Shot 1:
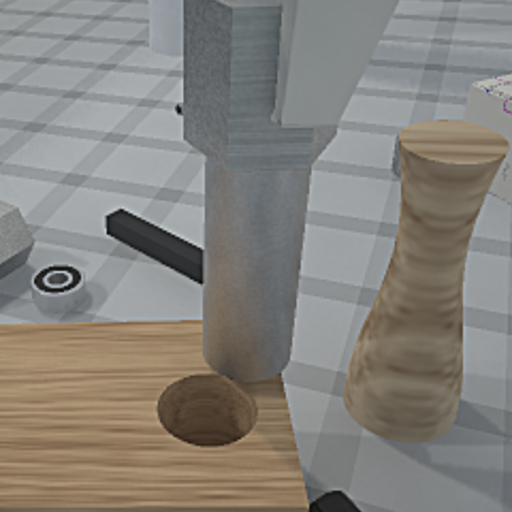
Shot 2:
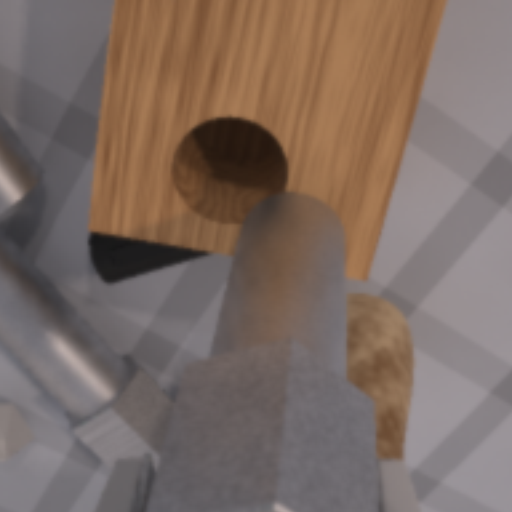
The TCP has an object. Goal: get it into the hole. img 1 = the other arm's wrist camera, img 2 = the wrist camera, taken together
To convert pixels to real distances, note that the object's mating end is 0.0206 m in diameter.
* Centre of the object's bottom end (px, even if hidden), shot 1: (245, 356)
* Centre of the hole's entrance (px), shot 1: (207, 408)
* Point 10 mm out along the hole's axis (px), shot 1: (207, 375)
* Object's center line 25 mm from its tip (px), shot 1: (250, 272)
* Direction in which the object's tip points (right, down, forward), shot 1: [0.06, 0.81, 0.59]
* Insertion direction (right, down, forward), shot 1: [0.06, 0.83, 0.56]
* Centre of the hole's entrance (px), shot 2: (229, 171)
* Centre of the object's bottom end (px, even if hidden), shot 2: (293, 236)
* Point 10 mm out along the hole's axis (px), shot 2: (225, 192)
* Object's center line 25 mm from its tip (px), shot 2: (285, 301)
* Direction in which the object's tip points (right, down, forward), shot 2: [0.04, -0.56, 0.83]
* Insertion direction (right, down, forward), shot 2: [0.00, -0.57, 0.82]
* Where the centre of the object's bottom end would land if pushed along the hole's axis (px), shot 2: (293, 231)
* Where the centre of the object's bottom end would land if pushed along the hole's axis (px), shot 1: (245, 364)

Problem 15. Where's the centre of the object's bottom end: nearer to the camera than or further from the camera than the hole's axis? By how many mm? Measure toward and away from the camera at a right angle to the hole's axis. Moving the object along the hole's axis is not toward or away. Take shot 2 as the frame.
11 mm further

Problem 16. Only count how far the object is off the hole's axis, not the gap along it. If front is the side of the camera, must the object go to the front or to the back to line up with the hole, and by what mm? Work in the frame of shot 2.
To the front, 11 mm.

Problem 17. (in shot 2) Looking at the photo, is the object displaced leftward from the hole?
No

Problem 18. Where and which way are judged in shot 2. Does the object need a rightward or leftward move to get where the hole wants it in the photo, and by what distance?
Leftward, 14 mm

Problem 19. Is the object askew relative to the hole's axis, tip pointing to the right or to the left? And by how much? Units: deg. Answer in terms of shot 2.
2 deg right

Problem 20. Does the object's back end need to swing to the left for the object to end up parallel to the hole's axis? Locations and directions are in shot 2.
No

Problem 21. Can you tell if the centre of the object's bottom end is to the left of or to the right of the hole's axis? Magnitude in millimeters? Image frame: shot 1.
8 mm right

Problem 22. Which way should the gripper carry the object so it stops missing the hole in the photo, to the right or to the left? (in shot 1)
It should carry it to the left.
